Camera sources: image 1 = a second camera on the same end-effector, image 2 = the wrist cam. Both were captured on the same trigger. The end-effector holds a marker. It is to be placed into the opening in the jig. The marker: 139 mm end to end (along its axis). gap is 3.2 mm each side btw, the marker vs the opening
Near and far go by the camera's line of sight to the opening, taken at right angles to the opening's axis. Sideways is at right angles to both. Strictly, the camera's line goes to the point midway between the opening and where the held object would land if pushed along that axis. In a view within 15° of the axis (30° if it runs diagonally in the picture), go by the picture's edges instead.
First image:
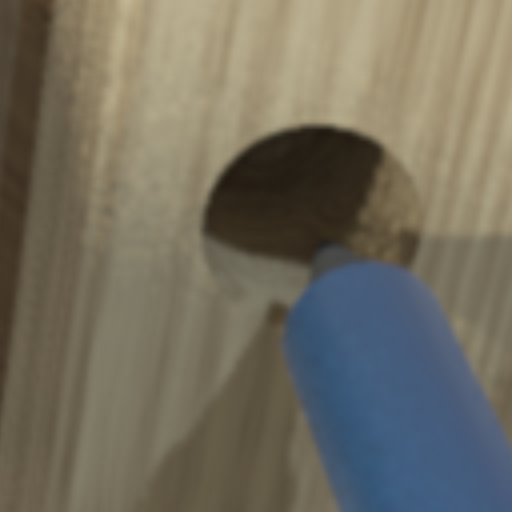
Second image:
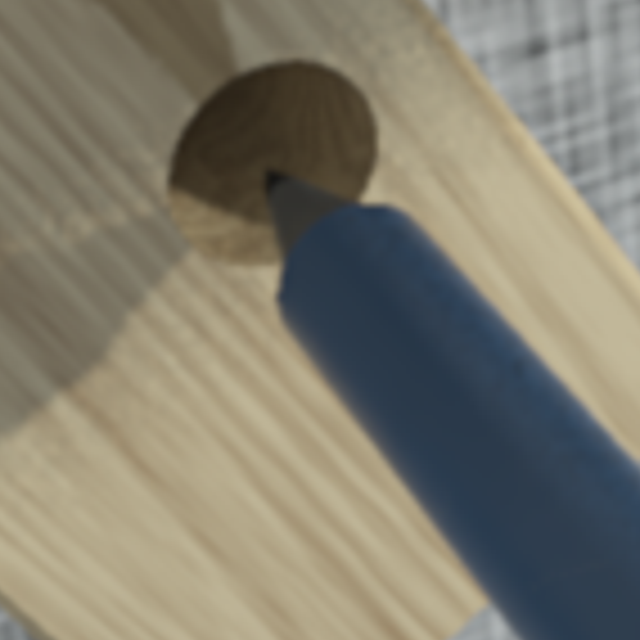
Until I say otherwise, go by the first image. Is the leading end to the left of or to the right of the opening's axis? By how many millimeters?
right, 0.4 mm
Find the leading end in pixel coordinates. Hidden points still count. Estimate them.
(325, 246)
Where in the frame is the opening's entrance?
(313, 229)
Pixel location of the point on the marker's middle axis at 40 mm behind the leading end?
(418, 462)
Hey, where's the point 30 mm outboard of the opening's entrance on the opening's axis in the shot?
(377, 382)
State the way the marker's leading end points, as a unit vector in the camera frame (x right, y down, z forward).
[-0.30, -0.55, 0.78]
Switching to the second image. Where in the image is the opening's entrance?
(274, 164)
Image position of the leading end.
(269, 175)
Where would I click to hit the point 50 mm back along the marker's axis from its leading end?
(535, 497)
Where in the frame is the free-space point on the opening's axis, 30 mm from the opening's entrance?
(418, 336)
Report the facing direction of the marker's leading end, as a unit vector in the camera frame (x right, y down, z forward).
[-0.39, -0.30, 0.87]
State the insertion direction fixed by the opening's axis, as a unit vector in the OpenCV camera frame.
[-0.39, -0.30, 0.87]
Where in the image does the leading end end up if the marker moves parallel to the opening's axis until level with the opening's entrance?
(261, 166)
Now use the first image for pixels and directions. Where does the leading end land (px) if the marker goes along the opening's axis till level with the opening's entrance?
(322, 238)
